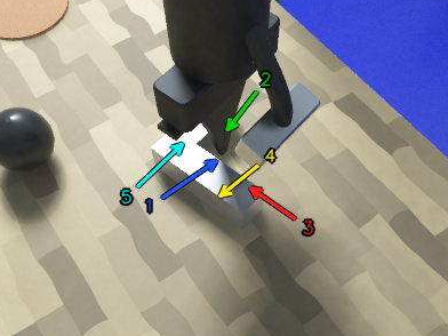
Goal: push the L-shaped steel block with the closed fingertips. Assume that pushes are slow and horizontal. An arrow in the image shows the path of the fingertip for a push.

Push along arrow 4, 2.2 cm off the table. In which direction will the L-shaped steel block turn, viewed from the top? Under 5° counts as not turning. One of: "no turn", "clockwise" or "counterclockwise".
clockwise
